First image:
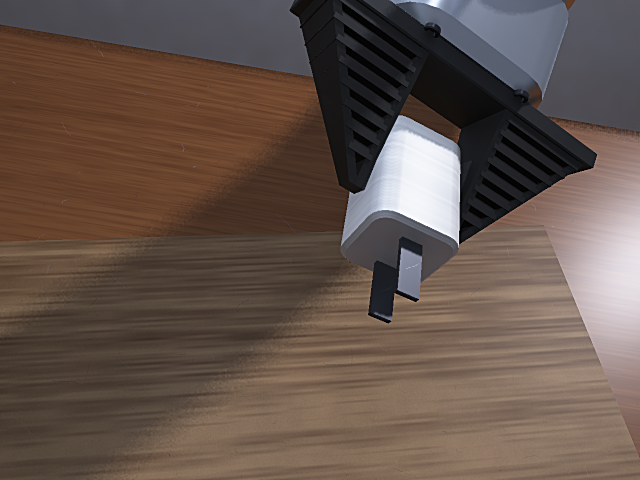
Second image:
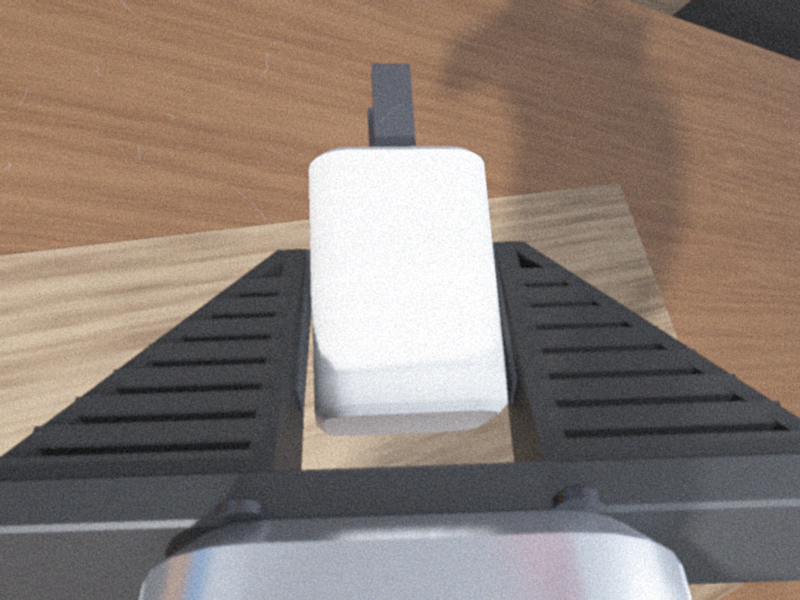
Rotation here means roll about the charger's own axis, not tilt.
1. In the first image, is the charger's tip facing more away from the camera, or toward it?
toward
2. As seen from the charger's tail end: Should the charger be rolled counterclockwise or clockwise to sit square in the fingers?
counterclockwise
